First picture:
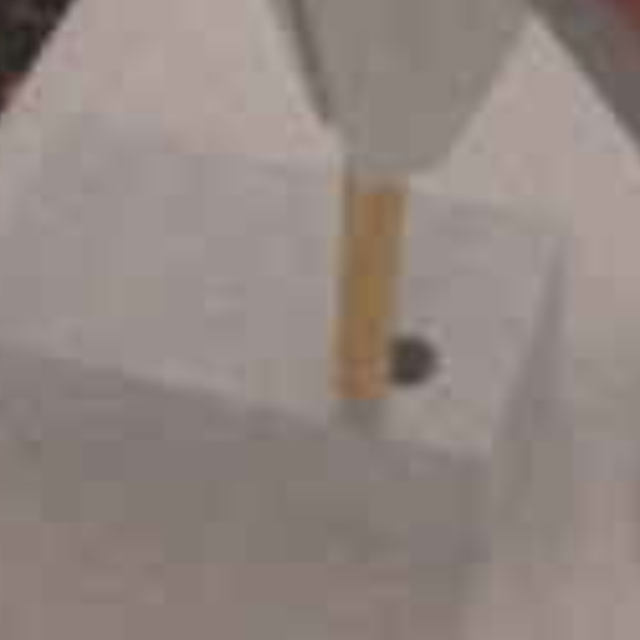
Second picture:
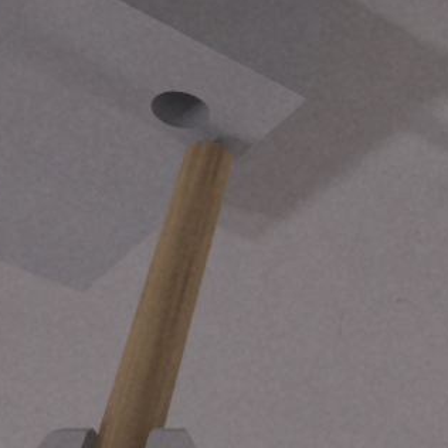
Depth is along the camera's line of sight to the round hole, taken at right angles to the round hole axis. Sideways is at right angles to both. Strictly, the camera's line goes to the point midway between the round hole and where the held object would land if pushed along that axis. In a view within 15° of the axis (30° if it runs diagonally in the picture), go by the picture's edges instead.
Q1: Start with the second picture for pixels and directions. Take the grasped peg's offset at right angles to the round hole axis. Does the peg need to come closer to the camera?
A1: Yes.
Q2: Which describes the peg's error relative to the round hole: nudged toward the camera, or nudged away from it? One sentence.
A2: It's nudged away from the camera.
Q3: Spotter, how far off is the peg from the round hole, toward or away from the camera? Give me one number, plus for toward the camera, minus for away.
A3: -4.6 mm
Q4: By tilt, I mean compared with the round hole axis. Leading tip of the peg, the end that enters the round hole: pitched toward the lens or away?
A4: Away
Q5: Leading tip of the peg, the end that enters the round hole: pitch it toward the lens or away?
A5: Toward the lens
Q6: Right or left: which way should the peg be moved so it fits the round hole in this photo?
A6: left
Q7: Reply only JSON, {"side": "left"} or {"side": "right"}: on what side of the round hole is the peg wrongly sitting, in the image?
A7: {"side": "right"}
